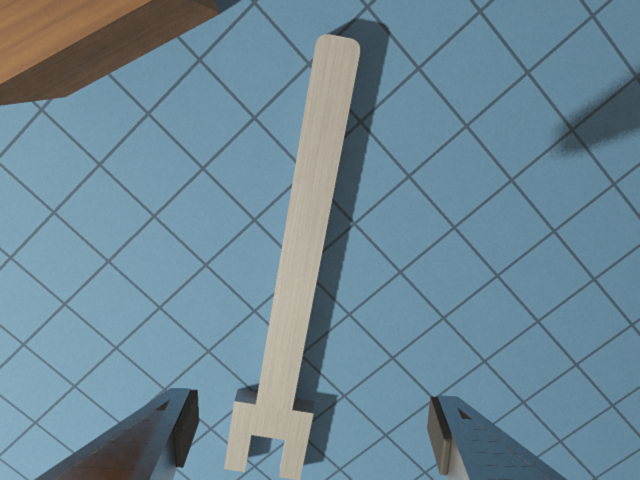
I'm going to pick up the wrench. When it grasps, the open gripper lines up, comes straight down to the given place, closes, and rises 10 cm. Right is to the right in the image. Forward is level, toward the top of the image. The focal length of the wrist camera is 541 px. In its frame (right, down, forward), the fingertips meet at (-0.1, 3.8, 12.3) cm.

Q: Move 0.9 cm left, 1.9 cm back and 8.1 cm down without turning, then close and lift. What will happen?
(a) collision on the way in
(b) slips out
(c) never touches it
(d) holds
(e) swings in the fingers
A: d

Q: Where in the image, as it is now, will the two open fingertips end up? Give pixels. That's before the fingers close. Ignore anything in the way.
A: (226, 320) and (362, 324)

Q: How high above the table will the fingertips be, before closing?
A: 0.6 cm

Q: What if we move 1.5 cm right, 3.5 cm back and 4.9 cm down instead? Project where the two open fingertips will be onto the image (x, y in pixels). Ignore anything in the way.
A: (284, 408) and (440, 413)

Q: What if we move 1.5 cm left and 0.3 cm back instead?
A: (136, 417) and (363, 424)
